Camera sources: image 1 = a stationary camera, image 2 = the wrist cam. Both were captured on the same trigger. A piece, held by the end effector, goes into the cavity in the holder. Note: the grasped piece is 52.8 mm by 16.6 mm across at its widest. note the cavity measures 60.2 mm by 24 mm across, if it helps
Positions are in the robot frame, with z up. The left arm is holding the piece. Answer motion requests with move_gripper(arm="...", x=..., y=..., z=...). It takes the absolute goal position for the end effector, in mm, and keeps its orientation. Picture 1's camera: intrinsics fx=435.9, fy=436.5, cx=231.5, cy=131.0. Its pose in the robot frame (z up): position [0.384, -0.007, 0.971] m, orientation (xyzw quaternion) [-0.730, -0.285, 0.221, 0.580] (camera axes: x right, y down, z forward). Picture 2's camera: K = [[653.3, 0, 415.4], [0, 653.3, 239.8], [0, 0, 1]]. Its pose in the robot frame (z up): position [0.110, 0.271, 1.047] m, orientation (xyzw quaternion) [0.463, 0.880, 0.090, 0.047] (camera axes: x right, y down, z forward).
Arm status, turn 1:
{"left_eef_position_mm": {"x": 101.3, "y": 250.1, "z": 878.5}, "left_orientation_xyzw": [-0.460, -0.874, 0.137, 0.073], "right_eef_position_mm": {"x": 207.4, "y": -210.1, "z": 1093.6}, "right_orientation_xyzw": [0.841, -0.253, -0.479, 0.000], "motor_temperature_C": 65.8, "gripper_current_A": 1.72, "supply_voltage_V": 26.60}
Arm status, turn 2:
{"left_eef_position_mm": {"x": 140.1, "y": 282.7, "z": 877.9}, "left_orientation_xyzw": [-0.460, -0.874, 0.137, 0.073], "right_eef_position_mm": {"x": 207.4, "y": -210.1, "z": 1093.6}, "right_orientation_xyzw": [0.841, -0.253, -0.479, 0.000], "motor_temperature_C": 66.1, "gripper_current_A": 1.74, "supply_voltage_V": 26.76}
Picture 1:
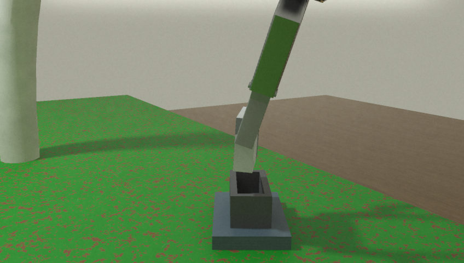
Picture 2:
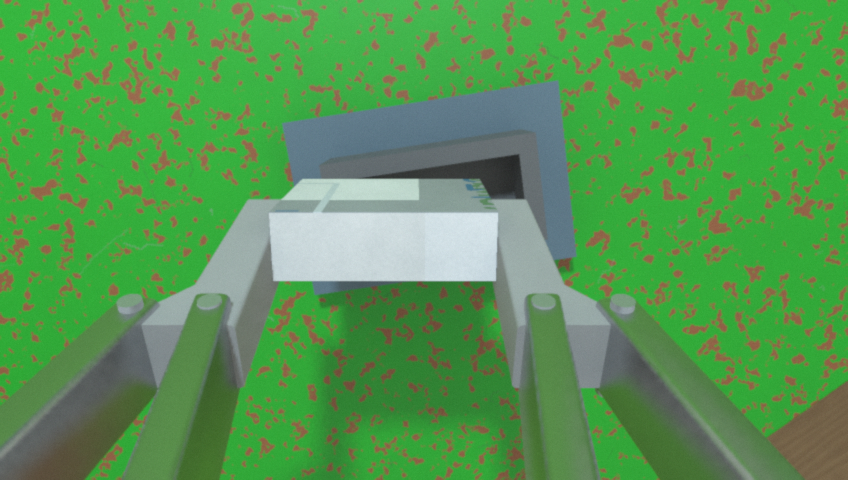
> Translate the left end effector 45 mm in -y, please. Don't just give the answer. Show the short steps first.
Now at {"x": 140.1, "y": 282.7, "z": 877.9}
Move by {"x": 0.0, "y": -45.0, "z": 0.0}
x: 140.1 + 0.0 = 140.1
y: 282.7 - 45.0 = 237.7
z: 877.9 + 0.0 = 877.9
So: move_gripper(arm="left", x=140.1, y=237.7, z=877.9)
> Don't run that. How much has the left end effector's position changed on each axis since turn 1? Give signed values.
{"x": 38.8, "y": 32.6, "z": -0.6}
